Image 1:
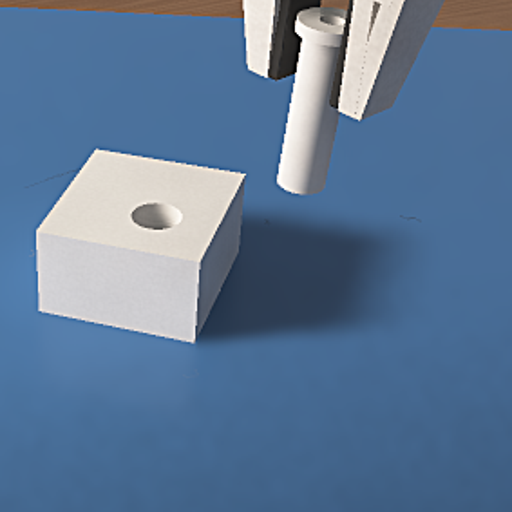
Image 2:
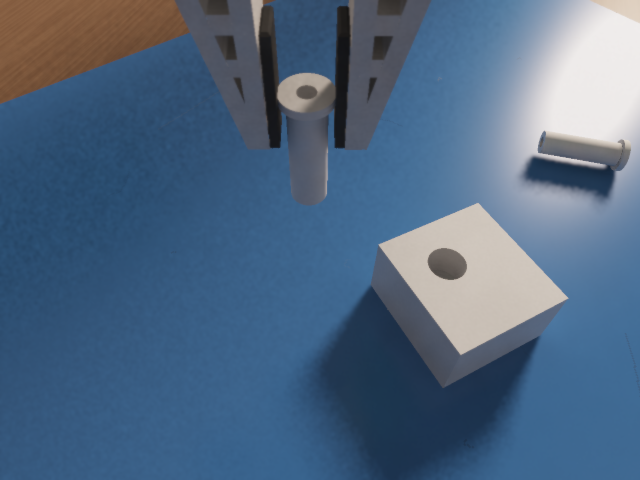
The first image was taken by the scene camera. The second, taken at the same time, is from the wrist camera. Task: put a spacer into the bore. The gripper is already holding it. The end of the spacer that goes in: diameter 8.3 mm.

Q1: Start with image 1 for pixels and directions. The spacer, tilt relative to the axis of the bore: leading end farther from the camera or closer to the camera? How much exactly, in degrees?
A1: closer, 1 deg

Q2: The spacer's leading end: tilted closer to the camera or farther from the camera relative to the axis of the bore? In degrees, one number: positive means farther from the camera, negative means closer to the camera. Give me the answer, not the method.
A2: -1

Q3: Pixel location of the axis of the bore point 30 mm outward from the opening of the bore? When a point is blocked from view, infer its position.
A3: [161, 77]

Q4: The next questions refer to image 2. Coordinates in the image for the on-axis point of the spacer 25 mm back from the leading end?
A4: [307, 106]

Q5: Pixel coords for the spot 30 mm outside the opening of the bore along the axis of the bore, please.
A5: [477, 184]

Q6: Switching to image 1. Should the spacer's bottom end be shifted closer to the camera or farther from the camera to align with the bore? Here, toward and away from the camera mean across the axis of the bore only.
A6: farther

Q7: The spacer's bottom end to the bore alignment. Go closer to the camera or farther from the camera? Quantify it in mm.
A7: farther, 26 mm

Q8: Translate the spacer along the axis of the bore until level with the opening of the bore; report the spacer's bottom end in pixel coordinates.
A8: [286, 296]

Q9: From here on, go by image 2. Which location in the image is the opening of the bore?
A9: [447, 263]

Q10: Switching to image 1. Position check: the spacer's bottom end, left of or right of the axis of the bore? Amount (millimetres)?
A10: right, 26 mm

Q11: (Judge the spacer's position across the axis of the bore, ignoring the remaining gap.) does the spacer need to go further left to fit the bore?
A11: yes

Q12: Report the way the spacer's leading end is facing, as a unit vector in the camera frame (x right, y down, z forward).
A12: [-0.06, 0.76, 0.65]

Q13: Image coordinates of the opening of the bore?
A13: [156, 216]

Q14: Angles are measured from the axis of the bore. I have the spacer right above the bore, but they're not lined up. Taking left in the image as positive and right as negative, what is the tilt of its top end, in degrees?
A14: -4°

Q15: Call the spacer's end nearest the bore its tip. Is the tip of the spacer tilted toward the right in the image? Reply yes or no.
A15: no

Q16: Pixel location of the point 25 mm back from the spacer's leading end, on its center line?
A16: [328, 42]

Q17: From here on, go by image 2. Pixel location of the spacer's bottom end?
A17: [309, 191]

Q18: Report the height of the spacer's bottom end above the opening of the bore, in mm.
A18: 24 mm

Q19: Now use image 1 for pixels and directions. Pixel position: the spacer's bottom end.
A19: [301, 182]

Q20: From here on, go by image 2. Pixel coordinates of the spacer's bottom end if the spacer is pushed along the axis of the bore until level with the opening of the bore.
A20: [307, 253]

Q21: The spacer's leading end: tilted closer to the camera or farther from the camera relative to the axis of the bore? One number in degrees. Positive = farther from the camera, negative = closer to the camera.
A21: 4
